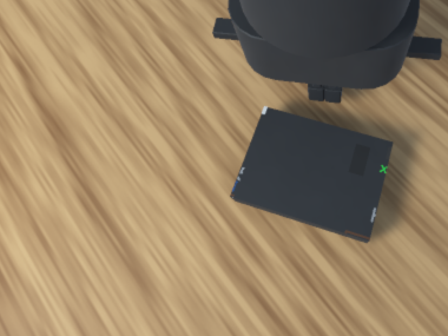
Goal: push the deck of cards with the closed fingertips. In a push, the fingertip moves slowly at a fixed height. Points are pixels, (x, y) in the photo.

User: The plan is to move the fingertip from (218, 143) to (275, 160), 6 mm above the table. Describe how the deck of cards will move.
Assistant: It slides along with almost no turn.
